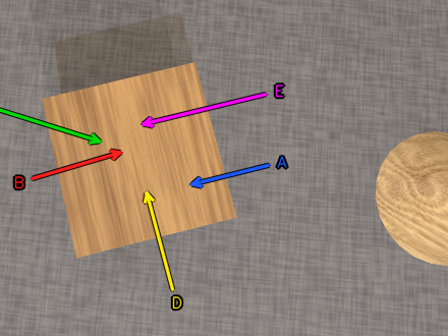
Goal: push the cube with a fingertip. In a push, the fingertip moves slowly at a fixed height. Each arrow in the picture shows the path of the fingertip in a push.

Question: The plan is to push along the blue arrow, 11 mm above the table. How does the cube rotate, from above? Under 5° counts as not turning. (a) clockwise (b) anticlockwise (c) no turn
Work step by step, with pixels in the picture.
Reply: The push goes from (268, 165) to (192, 184).
In the picture, it goes mostly left.
The center of mass is at (138, 161).
The push's line passes below the center of mass.
Pushing left, below the center of mass, turns it clockwise.
Answer: a
